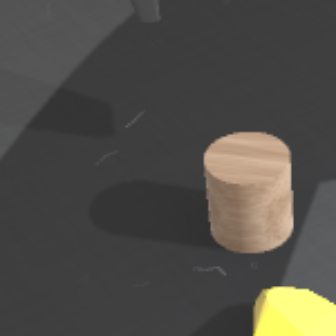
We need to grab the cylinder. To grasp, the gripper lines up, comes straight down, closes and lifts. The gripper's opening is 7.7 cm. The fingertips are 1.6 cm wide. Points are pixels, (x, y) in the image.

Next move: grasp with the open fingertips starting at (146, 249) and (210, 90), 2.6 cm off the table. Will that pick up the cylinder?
No.
